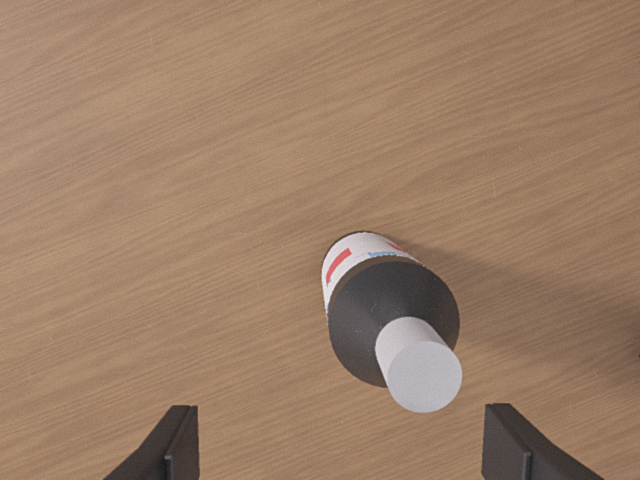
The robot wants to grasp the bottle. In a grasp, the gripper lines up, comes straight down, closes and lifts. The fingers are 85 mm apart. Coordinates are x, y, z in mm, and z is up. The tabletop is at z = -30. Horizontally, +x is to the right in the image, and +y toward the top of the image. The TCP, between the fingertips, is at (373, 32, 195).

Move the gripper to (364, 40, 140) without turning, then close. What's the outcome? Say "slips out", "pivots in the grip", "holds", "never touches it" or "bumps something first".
bumps something first
